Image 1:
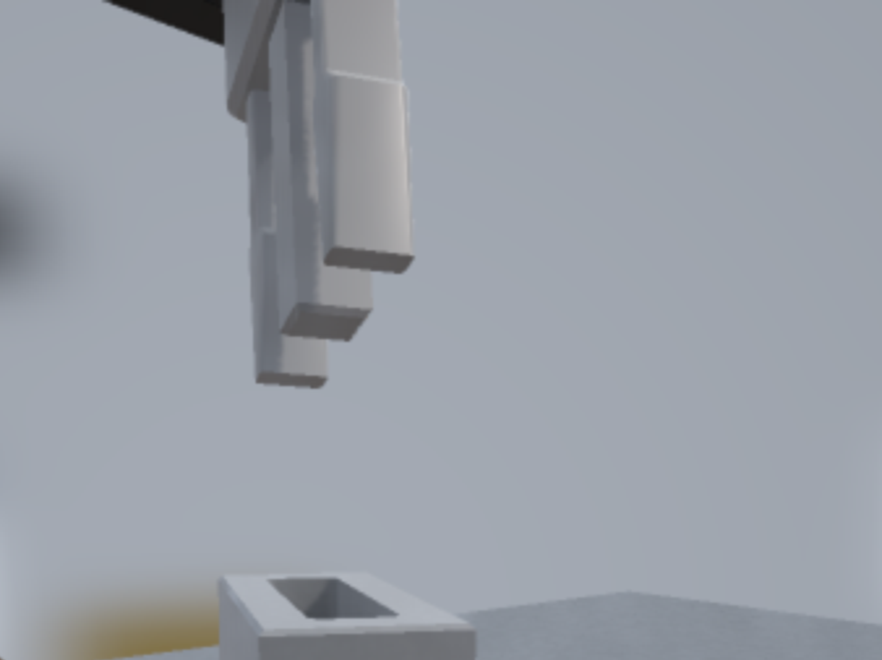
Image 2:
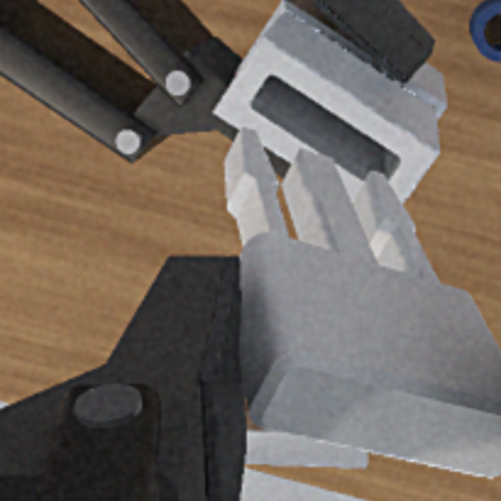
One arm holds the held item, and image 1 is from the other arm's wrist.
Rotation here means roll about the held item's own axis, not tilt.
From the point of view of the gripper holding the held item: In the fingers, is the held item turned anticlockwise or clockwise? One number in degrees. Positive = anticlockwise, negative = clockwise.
-27
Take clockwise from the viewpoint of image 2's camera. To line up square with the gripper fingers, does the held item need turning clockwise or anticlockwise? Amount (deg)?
anticlockwise, 27°
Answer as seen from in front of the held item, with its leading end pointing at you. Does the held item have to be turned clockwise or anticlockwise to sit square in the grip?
clockwise
